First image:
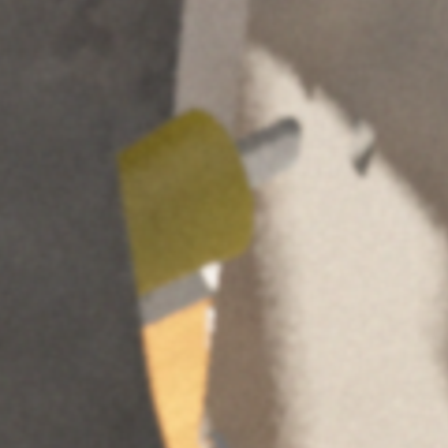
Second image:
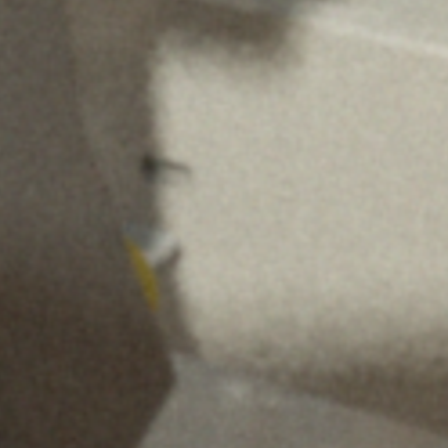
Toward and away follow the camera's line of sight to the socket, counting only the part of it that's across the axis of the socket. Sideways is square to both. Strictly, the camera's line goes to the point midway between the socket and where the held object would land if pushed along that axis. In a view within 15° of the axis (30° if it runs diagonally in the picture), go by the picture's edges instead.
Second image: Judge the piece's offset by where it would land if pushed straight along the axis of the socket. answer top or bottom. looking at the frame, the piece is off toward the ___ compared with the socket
bottom
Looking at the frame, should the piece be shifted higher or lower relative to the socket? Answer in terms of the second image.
Higher
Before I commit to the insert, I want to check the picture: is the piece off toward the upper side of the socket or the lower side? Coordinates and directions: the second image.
It's off toward the lower side in the picture.
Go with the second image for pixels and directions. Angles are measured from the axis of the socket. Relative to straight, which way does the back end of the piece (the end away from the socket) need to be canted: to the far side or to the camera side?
Far side
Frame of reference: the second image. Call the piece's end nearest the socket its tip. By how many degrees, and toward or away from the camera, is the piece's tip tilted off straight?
8 degrees, away from the camera.
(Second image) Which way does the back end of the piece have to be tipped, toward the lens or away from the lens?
Away from the lens
